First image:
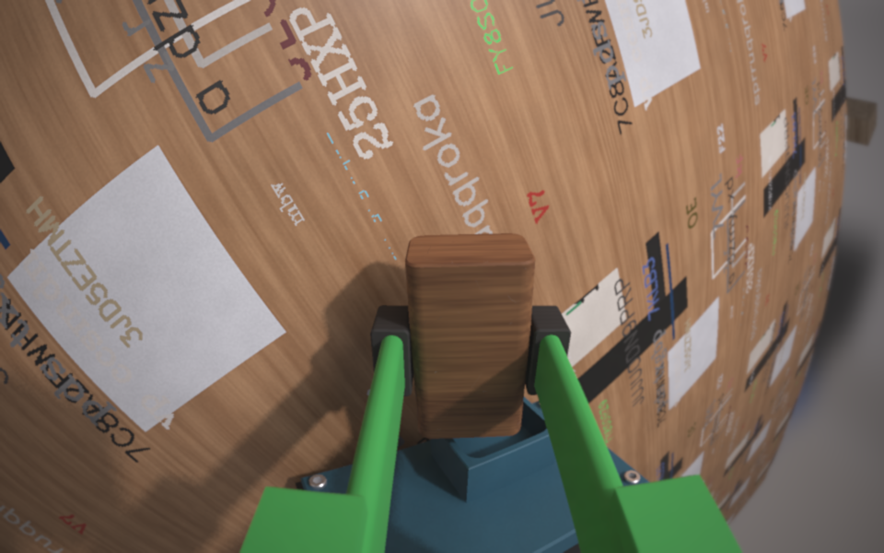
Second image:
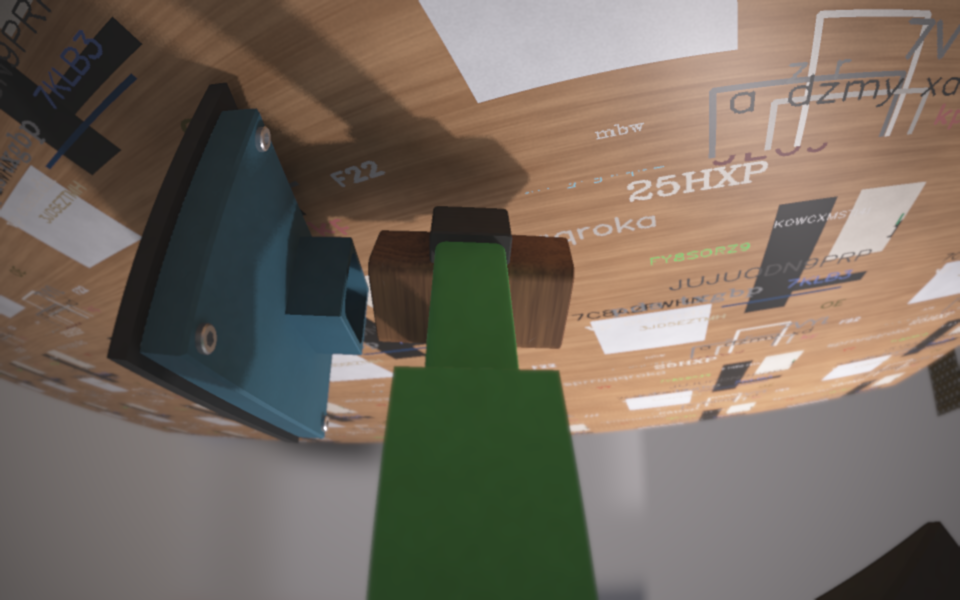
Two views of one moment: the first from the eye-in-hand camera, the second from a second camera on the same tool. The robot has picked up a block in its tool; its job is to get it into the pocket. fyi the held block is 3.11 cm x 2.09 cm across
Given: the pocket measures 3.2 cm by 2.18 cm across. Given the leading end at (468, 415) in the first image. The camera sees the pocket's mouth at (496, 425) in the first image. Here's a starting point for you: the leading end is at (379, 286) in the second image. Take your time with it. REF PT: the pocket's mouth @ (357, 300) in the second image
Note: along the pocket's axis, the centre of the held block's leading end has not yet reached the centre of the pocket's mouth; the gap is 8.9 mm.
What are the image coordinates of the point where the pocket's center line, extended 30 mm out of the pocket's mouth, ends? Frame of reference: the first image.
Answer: (502, 350)
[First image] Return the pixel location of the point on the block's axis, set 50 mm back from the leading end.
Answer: (469, 270)
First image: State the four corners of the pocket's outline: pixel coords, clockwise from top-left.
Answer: (439, 421), (516, 394), (552, 427), (471, 461)
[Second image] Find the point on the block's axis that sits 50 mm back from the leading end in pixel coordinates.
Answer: (543, 293)
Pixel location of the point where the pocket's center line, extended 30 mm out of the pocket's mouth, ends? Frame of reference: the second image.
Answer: (447, 303)
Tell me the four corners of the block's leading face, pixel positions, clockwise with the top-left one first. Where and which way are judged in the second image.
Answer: (381, 227), (389, 304), (378, 344), (366, 263)
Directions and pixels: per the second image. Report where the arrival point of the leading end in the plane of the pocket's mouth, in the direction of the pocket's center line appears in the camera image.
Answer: (351, 285)
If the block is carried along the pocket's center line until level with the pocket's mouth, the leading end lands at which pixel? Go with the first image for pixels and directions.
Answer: (467, 435)
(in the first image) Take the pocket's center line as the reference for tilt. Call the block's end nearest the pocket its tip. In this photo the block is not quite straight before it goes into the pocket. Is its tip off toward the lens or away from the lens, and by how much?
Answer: Away from the lens, 3.4°
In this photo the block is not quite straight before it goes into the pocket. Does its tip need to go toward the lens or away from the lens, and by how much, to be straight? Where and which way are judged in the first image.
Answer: Toward the lens, 3.4°
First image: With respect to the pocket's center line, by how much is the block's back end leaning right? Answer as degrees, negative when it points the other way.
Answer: -1.4
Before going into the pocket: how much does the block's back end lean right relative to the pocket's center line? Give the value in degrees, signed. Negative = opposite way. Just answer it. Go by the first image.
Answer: -1.4
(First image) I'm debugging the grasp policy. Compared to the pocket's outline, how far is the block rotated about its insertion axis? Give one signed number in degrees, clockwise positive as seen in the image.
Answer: 27.2°
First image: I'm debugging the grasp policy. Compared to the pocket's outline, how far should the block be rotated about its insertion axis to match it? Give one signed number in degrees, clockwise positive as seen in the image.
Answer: -27.2°
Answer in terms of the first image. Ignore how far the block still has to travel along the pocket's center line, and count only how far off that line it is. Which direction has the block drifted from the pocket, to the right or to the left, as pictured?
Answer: It has drifted to the left.
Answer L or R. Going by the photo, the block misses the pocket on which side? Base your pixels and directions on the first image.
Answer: L
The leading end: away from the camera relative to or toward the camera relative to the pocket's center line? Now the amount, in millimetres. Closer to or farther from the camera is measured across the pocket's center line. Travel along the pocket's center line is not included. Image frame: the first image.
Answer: Toward, 6.0 mm
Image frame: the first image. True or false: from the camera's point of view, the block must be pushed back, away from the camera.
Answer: True
